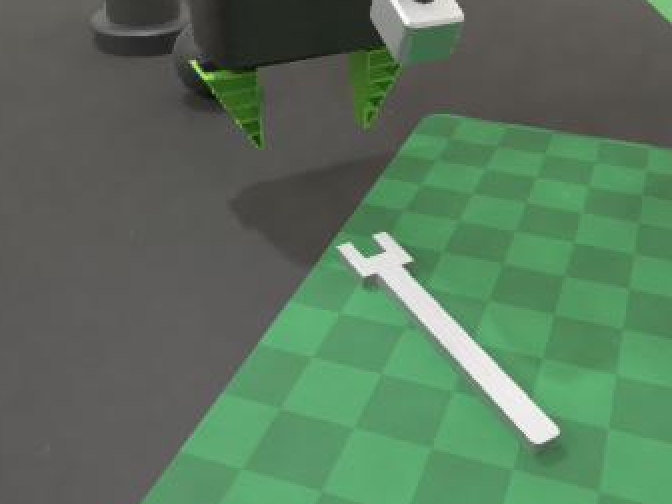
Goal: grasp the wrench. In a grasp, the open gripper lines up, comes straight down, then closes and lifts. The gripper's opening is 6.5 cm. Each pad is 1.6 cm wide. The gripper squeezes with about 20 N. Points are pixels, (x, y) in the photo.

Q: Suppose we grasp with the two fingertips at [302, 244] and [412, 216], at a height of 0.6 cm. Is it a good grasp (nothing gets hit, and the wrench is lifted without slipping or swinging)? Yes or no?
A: No
